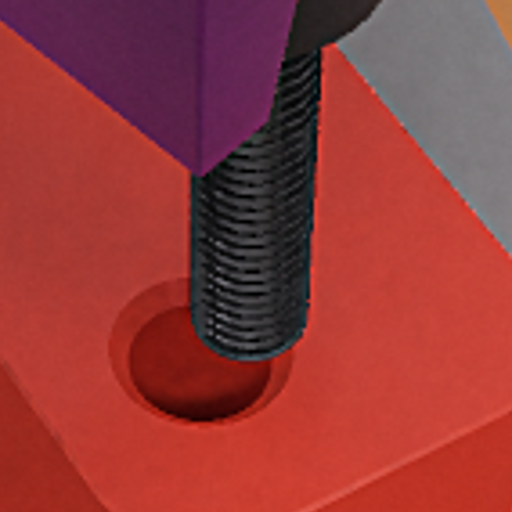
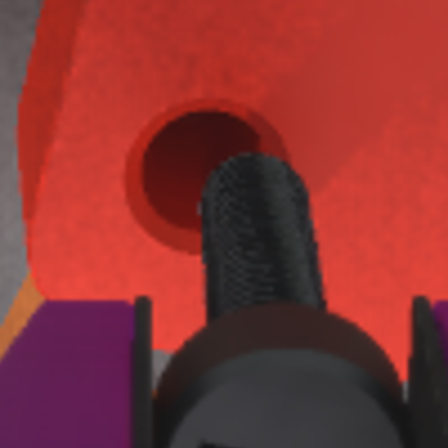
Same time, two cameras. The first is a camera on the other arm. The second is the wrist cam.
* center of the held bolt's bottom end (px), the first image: (248, 314)
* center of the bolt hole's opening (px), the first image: (200, 350)
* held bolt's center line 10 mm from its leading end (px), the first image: (251, 224)
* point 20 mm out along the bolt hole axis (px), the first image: (218, 150)
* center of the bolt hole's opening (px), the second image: (207, 177)
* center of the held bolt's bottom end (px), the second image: (253, 201)
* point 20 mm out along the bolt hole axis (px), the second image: (238, 285)
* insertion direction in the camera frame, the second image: [-0.08, -0.39, 0.92]
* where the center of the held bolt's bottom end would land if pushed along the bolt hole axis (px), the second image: (250, 191)
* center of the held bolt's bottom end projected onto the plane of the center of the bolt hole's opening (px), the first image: (246, 333)
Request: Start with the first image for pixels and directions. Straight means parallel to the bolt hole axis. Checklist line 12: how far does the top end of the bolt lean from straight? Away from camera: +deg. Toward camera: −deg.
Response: -3.5°
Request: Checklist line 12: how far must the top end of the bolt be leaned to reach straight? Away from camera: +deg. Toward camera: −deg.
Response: 3.5°
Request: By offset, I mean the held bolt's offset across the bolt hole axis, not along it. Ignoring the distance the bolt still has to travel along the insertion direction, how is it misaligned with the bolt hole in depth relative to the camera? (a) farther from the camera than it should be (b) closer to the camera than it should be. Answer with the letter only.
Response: a
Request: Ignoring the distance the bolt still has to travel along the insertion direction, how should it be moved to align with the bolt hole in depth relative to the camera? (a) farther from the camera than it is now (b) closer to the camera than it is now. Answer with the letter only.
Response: b
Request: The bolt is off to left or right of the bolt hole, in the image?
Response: Right
